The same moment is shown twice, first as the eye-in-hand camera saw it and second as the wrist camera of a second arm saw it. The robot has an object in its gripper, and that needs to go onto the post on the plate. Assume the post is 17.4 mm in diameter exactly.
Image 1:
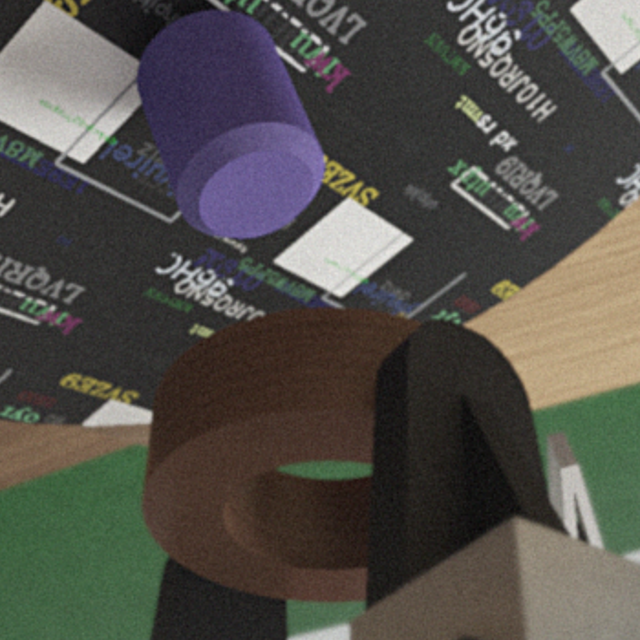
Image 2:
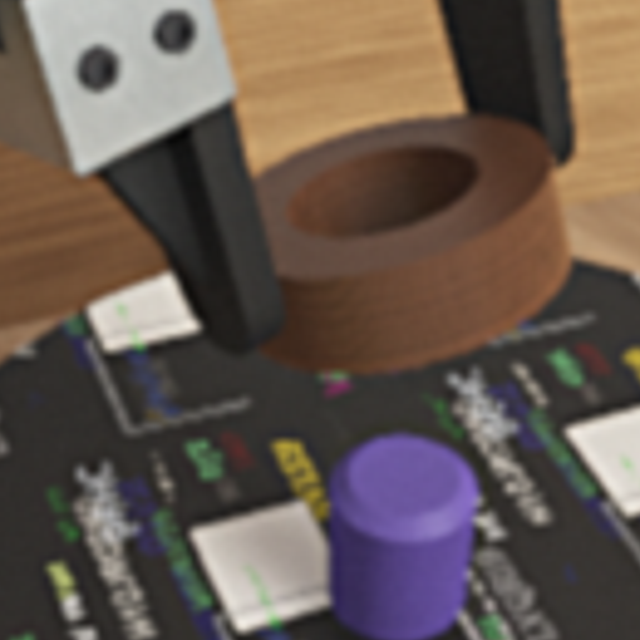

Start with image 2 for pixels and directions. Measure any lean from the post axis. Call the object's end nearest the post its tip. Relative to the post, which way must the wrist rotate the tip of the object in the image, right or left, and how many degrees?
Left, 17 degrees

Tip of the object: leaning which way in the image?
Right

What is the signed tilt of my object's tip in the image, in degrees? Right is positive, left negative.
17°

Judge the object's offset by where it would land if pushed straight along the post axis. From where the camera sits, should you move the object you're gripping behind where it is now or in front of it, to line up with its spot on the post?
Behind

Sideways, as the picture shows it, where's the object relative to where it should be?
Too far left

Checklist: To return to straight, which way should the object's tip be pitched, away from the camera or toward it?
The tip should be pitched 10° away from the camera.
